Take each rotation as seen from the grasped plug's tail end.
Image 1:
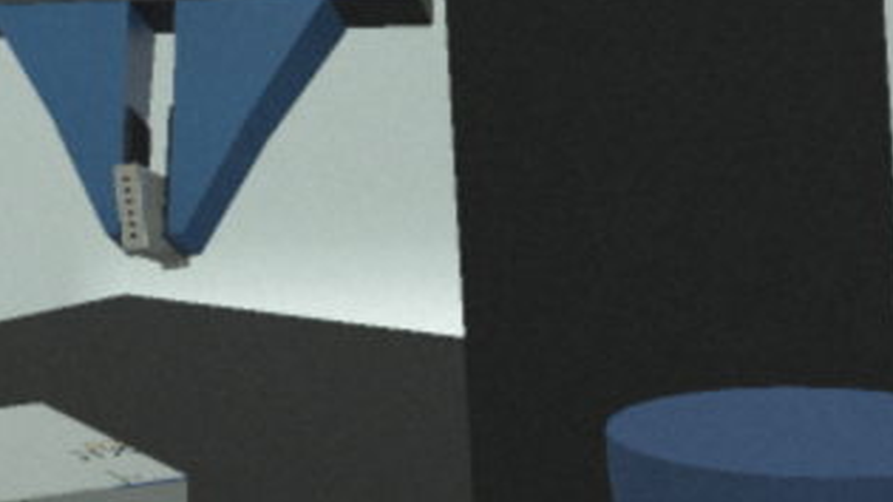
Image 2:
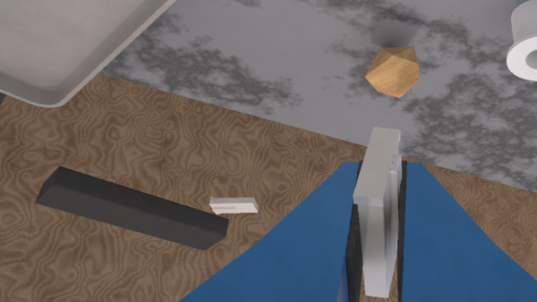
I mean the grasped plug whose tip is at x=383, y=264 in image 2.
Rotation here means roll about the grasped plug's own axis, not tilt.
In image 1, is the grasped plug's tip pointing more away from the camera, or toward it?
toward
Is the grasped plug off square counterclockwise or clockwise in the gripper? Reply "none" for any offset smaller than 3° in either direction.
clockwise
